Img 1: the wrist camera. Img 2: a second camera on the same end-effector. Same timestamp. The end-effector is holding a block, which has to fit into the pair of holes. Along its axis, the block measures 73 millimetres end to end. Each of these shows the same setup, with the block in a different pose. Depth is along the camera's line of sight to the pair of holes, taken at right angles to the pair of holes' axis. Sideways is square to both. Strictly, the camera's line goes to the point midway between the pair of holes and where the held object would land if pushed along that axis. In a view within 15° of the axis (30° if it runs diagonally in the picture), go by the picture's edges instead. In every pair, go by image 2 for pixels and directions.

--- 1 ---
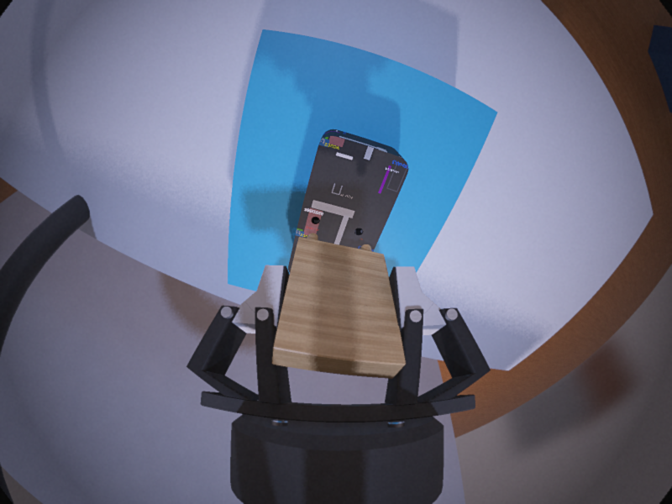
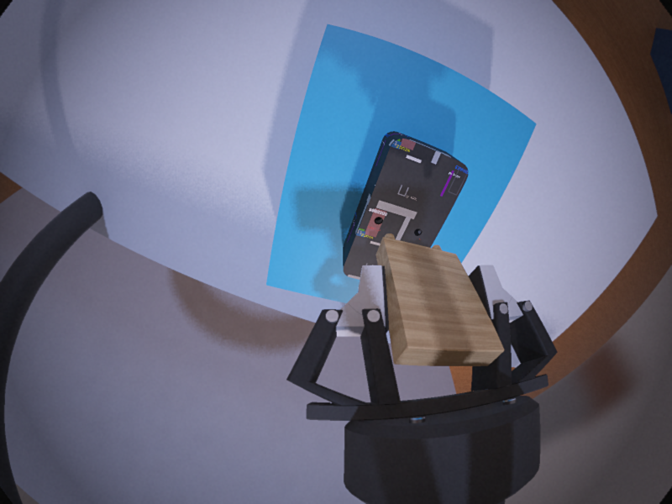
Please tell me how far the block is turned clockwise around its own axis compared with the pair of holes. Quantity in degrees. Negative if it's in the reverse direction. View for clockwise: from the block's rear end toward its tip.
-2.9

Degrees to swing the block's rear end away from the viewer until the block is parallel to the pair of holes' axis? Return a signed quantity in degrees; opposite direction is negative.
0.0
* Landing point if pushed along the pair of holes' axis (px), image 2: (402, 217)
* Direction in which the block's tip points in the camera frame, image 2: [0.02, -0.58, 0.81]
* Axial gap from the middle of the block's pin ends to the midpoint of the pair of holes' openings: 29 mm

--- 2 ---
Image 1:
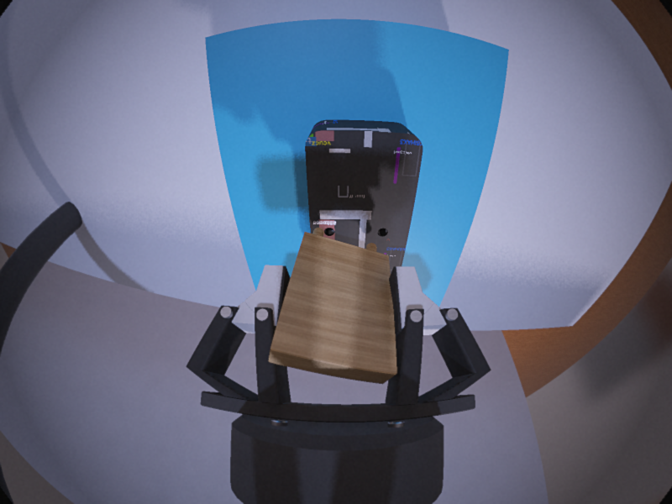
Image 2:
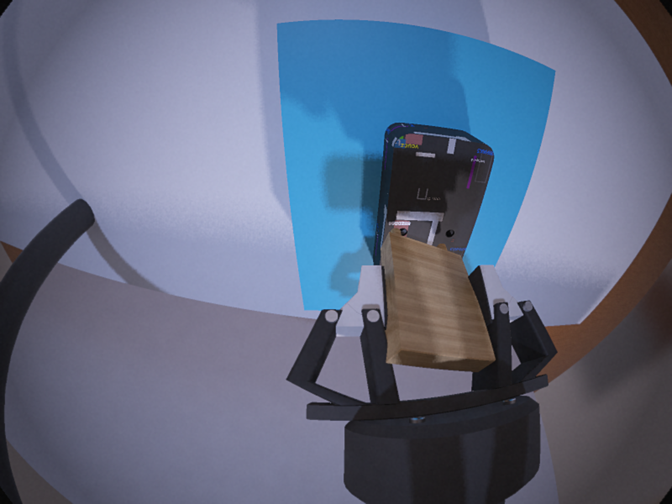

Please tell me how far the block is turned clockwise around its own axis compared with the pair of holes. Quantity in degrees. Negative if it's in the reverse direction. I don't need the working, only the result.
16.3
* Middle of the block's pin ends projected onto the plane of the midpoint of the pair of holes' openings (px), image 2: (417, 233)
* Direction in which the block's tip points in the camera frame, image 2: [0.09, -0.64, 0.76]
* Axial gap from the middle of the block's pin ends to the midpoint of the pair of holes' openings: 5 mm

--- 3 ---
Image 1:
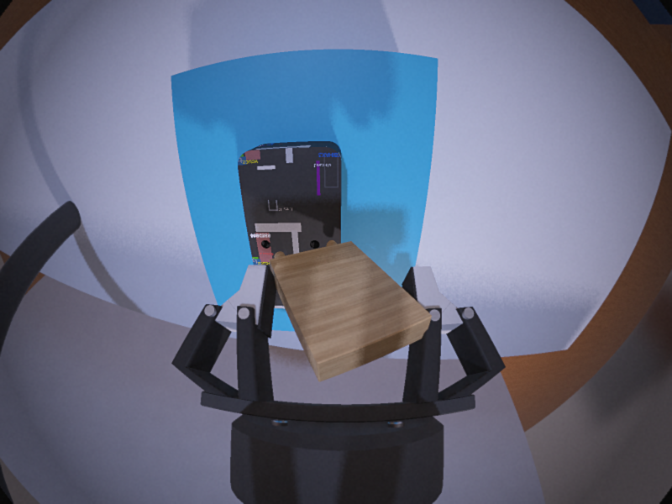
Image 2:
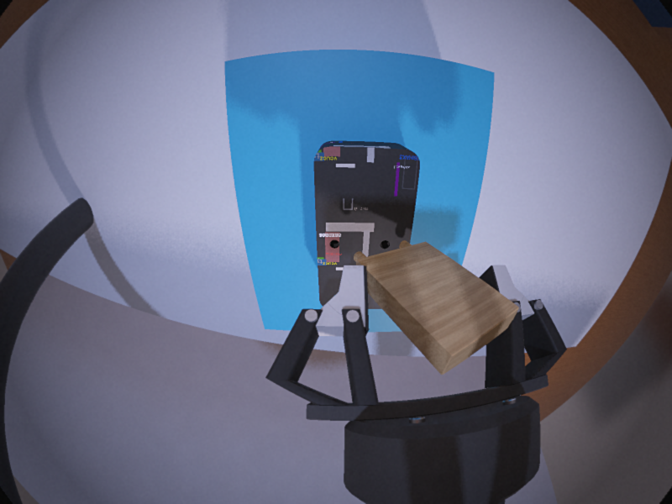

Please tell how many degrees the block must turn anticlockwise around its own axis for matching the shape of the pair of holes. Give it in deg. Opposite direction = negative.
0.0
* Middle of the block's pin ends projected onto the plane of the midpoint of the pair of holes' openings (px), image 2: (378, 240)
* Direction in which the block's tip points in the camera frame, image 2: [-0.42, -0.45, 0.79]
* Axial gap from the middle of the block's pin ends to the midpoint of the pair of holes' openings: 10 mm

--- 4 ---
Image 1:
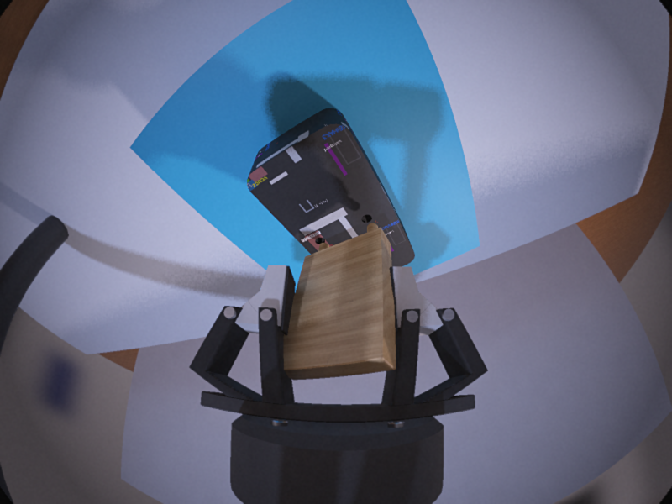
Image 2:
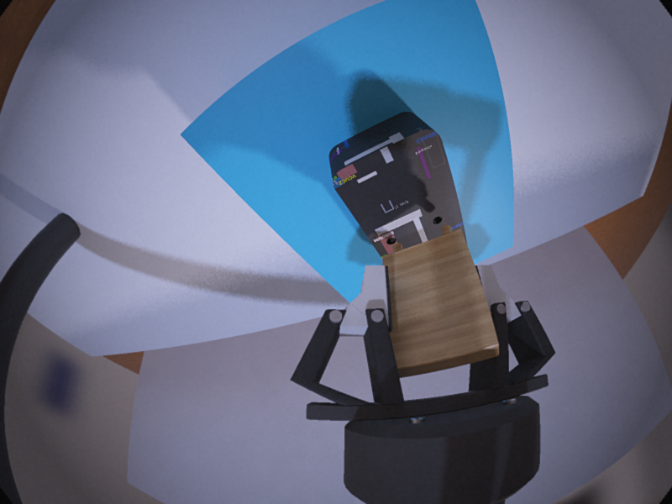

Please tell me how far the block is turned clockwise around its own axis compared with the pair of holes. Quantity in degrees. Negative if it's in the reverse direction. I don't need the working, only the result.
-2.0

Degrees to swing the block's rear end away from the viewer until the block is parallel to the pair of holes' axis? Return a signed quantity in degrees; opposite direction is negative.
9.0
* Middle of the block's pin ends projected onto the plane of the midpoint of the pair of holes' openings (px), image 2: (417, 229)
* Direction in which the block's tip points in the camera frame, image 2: [0.11, -0.68, 0.73]
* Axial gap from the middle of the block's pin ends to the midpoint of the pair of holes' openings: 7 mm

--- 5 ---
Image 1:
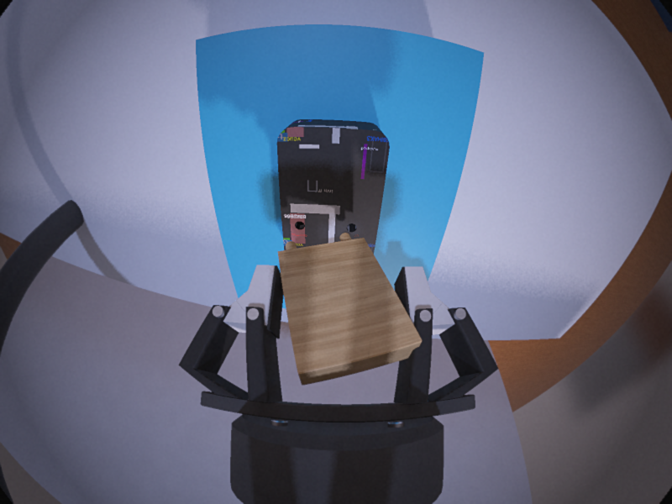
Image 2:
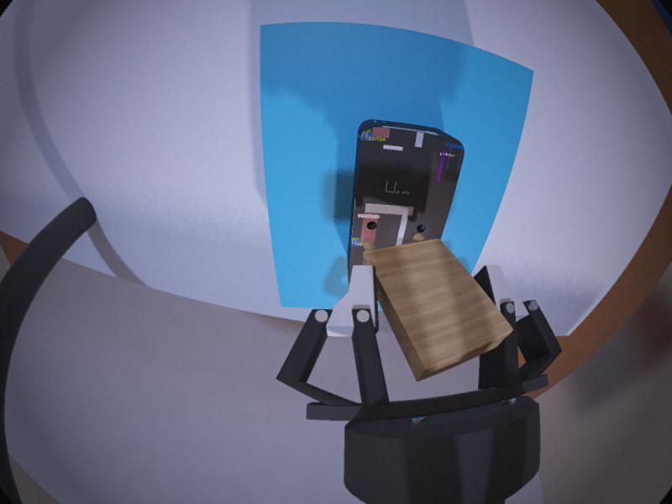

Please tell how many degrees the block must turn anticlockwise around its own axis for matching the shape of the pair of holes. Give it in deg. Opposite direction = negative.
-2.7

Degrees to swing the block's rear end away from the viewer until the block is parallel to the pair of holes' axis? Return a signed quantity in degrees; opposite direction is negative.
-7.8
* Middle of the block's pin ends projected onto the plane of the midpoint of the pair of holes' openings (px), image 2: (390, 229)
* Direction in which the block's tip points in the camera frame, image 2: [-0.26, -0.61, 0.75]
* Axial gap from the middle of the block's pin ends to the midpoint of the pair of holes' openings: 11 mm

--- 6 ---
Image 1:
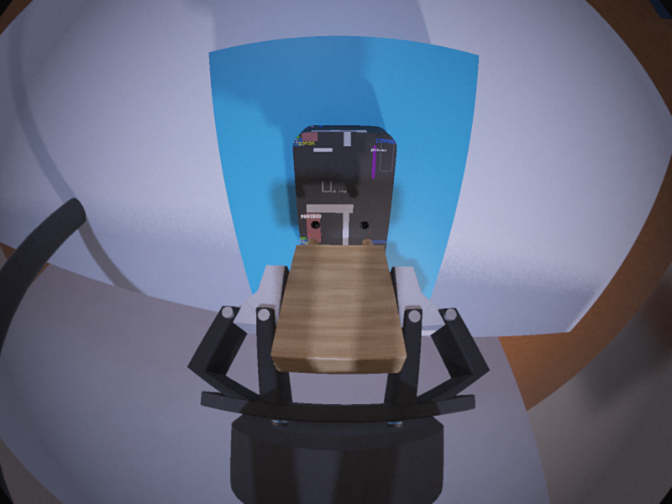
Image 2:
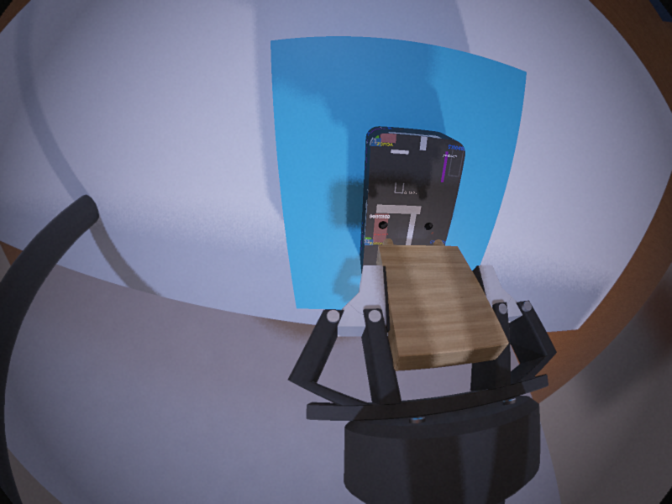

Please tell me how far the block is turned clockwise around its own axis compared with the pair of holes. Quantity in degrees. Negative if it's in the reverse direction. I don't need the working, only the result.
0.0

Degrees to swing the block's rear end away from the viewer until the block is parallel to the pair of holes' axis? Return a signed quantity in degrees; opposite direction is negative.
0.0
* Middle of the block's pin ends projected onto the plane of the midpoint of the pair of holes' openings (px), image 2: (406, 225)
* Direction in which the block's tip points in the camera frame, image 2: [0.02, -0.59, 0.81]
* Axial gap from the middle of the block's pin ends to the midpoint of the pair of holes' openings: 19 mm
